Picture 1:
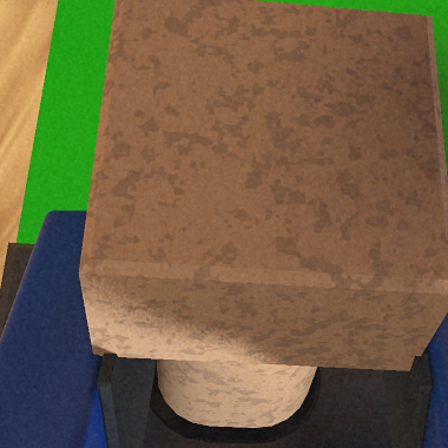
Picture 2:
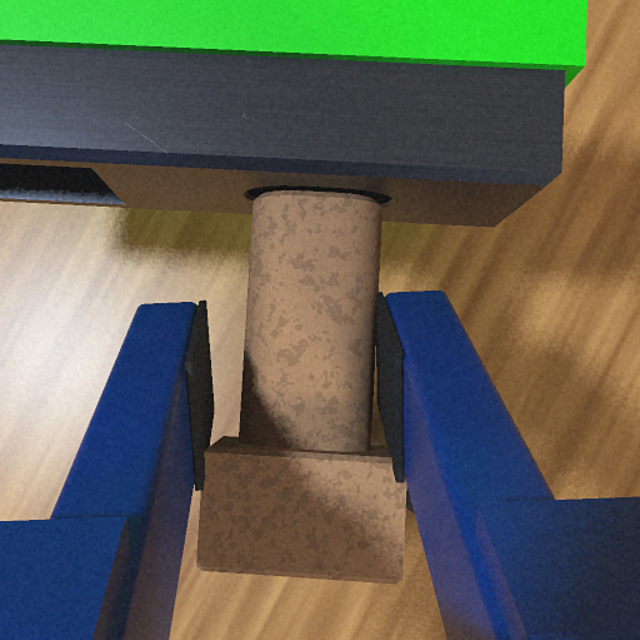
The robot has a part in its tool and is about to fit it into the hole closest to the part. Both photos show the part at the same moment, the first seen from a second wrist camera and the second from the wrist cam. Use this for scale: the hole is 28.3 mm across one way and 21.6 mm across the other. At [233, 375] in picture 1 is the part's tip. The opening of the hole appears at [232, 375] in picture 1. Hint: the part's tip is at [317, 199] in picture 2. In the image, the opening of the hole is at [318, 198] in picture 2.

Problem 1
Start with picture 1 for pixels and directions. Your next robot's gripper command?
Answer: It's lined up and straight, so push it straight in.
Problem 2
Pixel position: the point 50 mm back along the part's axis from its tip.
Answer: [259, 221]
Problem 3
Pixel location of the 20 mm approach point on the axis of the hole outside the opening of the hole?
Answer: [241, 326]
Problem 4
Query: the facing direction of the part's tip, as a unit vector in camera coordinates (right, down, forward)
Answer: [-0.12, 0.49, 0.86]
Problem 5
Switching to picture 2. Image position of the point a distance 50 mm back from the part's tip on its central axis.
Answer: [303, 457]
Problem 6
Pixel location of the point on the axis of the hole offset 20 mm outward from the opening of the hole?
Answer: [313, 300]
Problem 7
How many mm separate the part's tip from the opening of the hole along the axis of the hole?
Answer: 0.2 mm
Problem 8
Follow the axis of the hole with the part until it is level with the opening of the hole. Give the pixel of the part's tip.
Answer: [318, 198]
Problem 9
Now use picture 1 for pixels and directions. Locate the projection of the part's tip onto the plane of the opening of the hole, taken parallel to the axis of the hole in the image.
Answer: [233, 375]
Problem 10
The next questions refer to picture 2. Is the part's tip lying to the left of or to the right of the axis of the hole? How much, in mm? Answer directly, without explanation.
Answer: left, 0.2 mm
